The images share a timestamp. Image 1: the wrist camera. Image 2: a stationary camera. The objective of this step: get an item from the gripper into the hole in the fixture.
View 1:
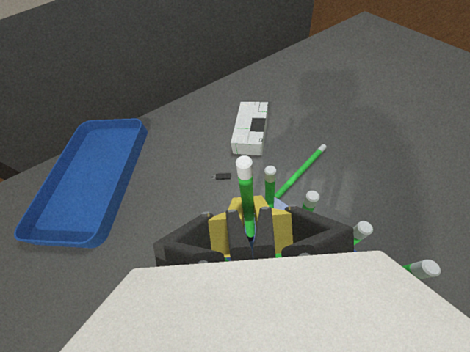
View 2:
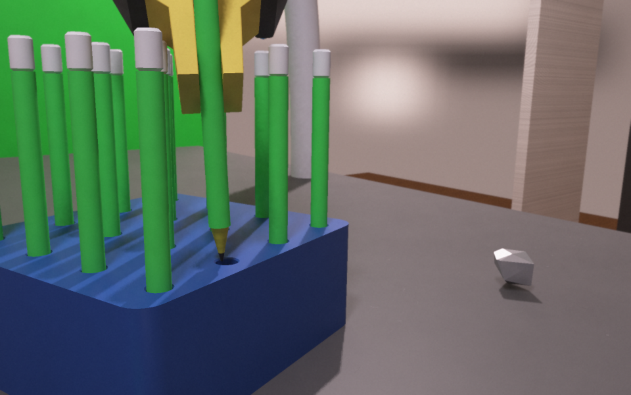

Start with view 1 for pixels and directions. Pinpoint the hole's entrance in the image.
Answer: [249, 237]
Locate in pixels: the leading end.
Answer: [251, 237]
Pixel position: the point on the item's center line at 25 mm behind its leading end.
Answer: [250, 228]
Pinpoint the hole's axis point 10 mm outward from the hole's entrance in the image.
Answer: [248, 234]
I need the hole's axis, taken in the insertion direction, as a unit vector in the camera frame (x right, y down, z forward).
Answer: [0.13, 0.51, 0.85]
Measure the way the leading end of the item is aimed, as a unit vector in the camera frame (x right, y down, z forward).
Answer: [0.09, 0.54, 0.83]
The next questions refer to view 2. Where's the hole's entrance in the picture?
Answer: [226, 261]
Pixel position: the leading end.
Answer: [221, 261]
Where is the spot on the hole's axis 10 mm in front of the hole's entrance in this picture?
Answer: [226, 236]
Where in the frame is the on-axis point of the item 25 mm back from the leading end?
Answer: [218, 198]
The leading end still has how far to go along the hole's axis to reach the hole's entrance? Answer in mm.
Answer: 0 mm
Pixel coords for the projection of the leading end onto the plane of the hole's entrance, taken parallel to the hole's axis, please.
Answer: [221, 261]
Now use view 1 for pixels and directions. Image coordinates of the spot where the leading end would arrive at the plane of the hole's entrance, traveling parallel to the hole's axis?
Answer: [251, 237]
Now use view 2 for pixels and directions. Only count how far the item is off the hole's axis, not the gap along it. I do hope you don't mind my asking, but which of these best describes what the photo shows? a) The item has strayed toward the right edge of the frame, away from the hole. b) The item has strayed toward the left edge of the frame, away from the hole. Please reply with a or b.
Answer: b
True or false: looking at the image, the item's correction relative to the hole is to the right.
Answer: True
